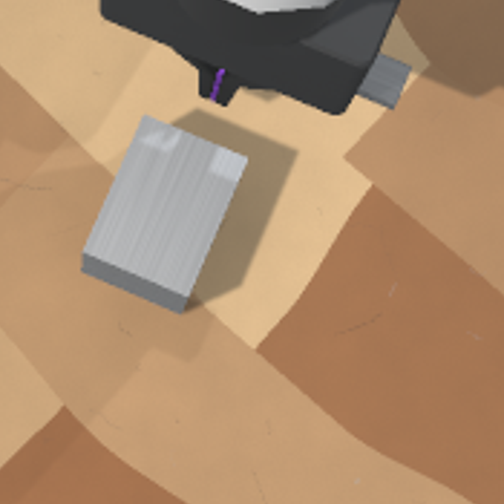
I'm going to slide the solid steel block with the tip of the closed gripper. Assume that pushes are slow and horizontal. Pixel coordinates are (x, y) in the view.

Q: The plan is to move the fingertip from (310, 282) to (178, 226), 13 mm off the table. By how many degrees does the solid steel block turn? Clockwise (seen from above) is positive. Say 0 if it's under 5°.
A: 0
